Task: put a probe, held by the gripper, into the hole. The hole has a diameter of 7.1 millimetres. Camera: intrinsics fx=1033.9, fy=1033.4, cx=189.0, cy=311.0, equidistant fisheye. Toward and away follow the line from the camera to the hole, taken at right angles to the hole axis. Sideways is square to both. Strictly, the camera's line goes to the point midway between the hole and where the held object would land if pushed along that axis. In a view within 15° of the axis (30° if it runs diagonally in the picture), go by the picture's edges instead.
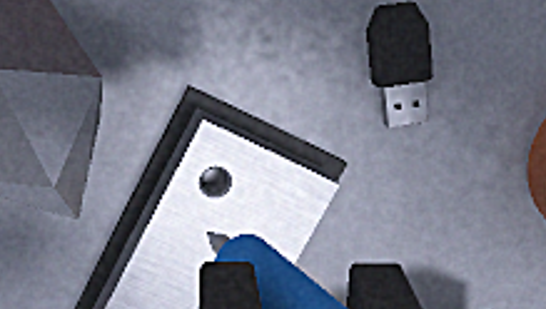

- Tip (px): [208, 232]
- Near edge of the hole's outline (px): [210, 170]
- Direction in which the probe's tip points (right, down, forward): [-0.37, -0.41, 0.84]
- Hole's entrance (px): [215, 182]
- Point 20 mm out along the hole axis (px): [228, 208]
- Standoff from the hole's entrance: 57.5 mm
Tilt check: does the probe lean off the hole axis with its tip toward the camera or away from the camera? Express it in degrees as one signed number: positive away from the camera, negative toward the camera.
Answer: -5.8
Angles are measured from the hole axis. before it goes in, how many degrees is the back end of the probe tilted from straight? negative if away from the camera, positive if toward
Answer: -5.8°
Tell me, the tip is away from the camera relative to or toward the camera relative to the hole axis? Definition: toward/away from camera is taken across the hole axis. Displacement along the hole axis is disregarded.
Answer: Toward
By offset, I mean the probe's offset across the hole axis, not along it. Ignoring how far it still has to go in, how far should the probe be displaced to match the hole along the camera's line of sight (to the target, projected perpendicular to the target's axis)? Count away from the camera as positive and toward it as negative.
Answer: +12.2 mm
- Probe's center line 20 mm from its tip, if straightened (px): [224, 272]
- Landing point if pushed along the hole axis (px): [175, 151]
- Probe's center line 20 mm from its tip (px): [249, 269]
